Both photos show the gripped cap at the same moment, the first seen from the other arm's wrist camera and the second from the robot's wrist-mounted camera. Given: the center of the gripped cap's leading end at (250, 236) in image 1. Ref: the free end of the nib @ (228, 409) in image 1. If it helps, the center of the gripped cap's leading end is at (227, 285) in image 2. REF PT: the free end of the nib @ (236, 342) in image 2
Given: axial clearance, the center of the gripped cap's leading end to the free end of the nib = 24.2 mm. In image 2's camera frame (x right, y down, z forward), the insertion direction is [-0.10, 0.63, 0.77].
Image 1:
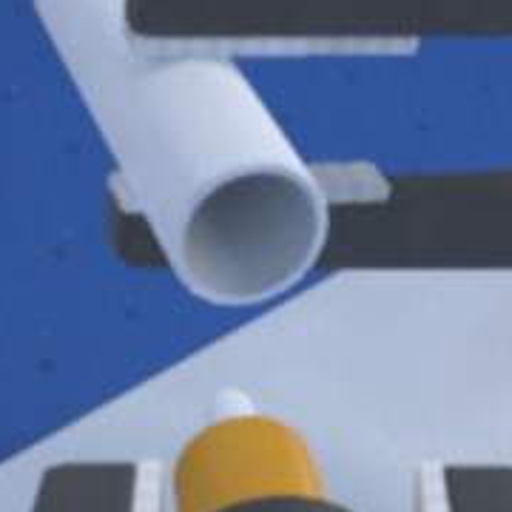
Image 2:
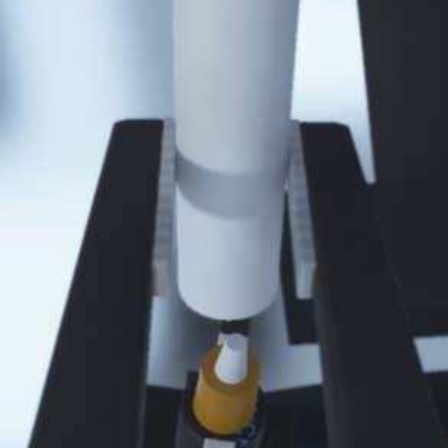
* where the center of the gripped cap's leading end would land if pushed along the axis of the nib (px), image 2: (215, 364)
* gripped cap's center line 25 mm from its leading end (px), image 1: (174, 110)

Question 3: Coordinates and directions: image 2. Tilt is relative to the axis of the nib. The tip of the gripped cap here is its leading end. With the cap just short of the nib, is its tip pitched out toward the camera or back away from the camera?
Out toward the camera

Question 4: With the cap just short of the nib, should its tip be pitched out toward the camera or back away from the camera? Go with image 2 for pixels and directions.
Back away from the camera
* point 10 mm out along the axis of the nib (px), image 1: (214, 347)
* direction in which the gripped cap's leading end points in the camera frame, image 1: [0.32, 0.65, -0.69]
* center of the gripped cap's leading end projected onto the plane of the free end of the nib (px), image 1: (291, 371)
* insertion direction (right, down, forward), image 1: [0.15, 0.60, -0.78]
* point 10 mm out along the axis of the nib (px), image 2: (242, 311)

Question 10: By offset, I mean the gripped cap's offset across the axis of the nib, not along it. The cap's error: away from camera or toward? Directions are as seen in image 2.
Toward the camera.

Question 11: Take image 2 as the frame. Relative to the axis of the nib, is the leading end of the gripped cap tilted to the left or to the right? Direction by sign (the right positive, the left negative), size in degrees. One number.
5

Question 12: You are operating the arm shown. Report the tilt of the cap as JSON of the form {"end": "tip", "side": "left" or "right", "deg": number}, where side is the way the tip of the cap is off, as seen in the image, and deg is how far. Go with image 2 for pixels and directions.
{"end": "tip", "side": "right", "deg": 5}

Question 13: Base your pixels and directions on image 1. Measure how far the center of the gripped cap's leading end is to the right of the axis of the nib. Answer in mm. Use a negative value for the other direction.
5.7
